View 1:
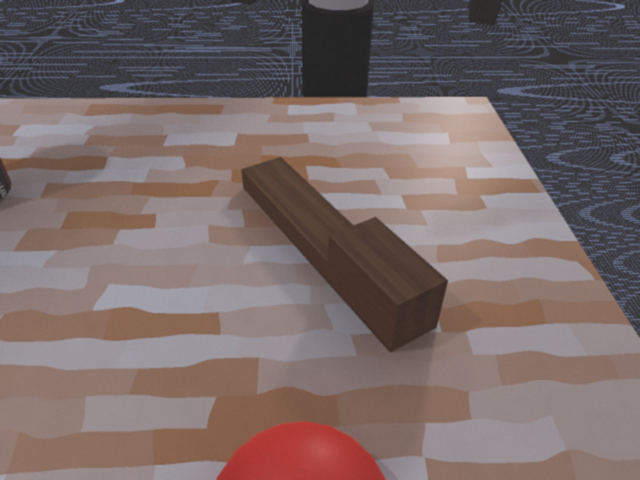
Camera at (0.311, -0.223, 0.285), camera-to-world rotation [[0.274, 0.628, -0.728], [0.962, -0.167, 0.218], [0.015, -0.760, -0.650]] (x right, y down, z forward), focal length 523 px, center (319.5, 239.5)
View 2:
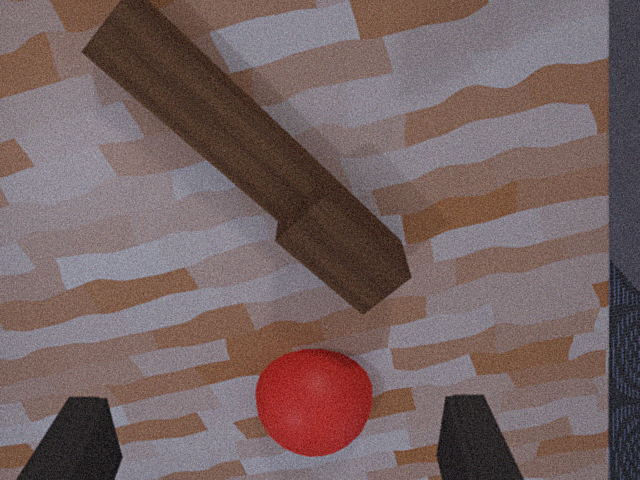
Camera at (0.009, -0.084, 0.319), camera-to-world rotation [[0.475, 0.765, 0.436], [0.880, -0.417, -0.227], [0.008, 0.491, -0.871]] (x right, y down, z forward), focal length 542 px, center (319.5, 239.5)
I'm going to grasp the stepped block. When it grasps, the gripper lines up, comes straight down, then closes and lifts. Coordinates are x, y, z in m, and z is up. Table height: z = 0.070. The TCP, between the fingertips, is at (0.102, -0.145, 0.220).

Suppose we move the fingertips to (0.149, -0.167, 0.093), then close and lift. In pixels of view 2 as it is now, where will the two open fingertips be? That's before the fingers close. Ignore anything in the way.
(220, 299) and (384, 298)

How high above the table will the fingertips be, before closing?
0.023 m

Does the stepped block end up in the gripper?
No

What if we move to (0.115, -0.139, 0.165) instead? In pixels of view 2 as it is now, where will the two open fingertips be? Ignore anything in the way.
(202, 319) and (438, 317)

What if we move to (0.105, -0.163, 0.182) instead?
(114, 357) and (368, 356)

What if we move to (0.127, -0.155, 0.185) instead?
(173, 398) and (420, 396)

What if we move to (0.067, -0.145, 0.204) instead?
(48, 294) and (376, 292)

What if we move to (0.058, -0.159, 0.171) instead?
(40, 226) and (313, 225)

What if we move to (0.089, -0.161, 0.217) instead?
(36, 406) and (359, 404)

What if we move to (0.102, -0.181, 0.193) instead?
(54, 396) and (318, 394)
